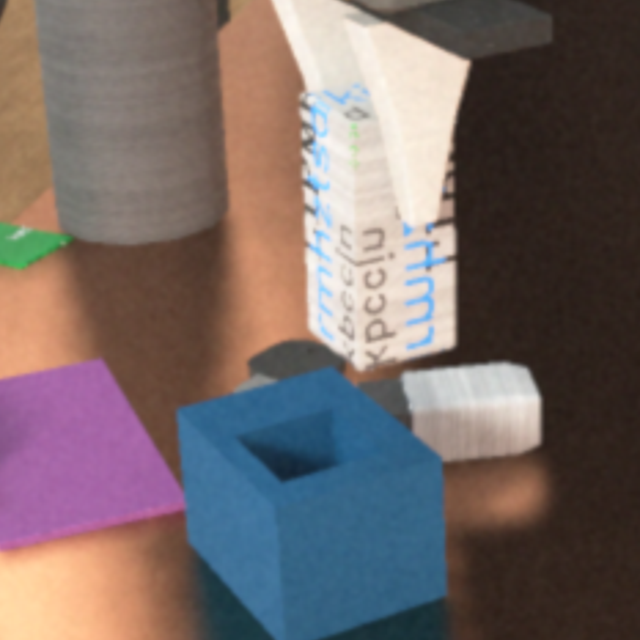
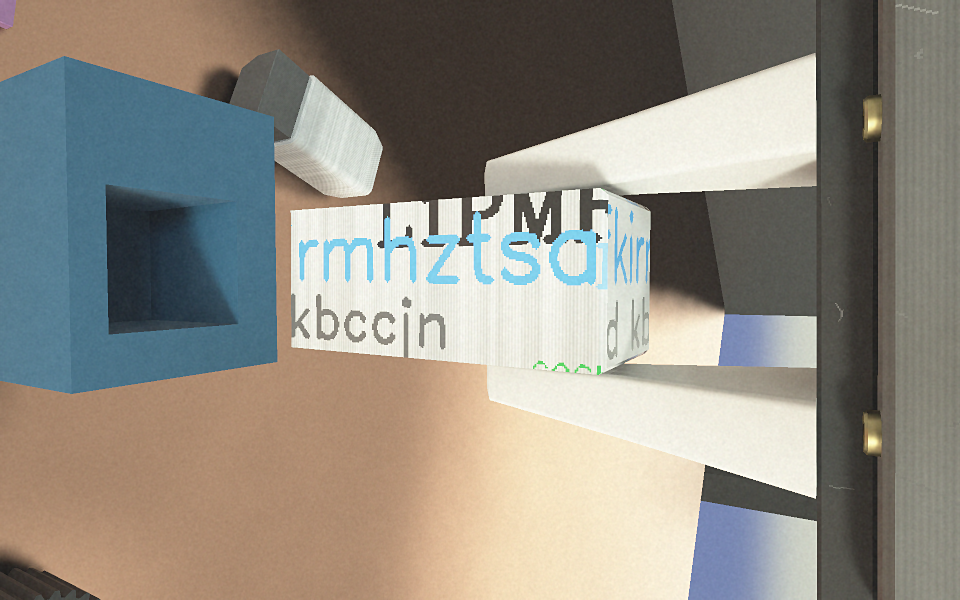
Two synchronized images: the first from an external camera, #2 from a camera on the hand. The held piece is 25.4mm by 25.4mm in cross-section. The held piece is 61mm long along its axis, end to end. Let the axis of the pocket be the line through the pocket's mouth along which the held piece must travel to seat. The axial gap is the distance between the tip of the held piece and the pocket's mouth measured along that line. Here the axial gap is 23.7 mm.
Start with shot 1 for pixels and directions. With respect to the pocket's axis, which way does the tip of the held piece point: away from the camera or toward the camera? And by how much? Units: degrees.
0°

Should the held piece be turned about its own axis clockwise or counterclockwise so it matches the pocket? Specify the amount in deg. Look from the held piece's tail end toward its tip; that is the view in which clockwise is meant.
0°

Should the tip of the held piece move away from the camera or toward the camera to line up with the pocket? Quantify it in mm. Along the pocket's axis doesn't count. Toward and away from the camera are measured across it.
toward, 5.0 mm

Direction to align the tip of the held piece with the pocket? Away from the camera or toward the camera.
toward

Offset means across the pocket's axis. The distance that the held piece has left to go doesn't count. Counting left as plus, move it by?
18.7 mm

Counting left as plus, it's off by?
-18.7 mm

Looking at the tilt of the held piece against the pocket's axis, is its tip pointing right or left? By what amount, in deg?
left, 1°

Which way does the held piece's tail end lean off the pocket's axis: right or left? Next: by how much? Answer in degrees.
right, 1°

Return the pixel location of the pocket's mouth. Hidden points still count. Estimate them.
(308, 444)

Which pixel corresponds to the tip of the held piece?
(381, 341)

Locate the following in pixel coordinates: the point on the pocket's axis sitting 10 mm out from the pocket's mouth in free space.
(305, 406)

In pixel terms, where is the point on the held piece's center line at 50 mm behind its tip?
(377, 142)

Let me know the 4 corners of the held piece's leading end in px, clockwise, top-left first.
(314, 333), (400, 312), (449, 348), (360, 372)

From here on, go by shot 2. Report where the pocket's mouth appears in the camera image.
(178, 261)

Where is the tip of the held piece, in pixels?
(336, 278)

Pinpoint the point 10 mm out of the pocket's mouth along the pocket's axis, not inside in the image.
(210, 260)

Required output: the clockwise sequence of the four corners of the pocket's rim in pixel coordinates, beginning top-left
(105, 184), (236, 201), (238, 324), (108, 334)

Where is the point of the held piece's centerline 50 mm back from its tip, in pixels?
(564, 280)

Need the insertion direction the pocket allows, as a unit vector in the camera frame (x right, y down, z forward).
[-0.86, 0.00, 0.51]

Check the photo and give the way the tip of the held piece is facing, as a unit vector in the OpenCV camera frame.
[-0.87, -0.02, 0.49]

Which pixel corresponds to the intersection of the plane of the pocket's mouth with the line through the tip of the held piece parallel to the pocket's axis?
(259, 279)

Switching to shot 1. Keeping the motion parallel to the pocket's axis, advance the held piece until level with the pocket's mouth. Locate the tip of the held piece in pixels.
(385, 429)

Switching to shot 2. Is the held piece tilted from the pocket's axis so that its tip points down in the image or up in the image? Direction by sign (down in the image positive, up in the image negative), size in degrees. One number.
-1

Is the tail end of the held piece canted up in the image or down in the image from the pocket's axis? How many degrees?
down, 1°
